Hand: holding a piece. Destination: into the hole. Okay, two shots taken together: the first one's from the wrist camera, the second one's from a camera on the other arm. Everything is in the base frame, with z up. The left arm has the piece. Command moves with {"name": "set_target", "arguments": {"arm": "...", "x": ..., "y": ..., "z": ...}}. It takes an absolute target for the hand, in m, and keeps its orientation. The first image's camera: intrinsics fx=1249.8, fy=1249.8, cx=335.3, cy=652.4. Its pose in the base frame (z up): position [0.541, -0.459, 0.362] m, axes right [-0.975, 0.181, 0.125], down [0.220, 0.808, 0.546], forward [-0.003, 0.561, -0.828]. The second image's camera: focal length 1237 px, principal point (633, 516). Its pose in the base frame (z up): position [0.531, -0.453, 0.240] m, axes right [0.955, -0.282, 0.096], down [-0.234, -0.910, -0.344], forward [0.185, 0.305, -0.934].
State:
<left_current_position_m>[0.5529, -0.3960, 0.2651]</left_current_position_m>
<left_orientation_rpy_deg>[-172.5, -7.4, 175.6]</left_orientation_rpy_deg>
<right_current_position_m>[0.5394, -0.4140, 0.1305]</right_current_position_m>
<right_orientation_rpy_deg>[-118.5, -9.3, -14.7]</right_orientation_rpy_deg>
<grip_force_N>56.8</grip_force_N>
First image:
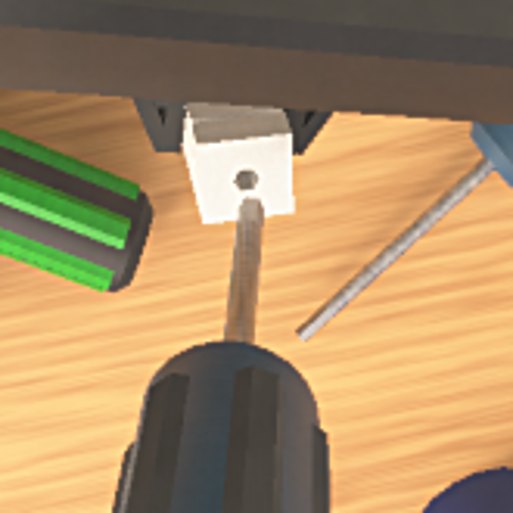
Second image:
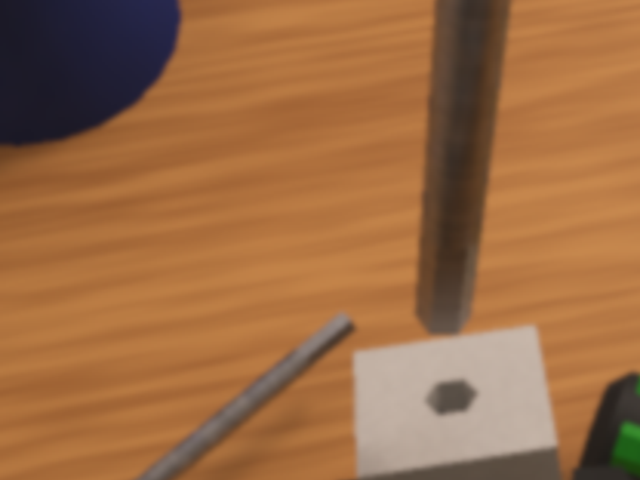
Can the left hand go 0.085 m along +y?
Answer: {"name": "set_target", "arguments": {"arm": "left", "x": 0.5529, "y": -0.3110, "z": 0.2651}}
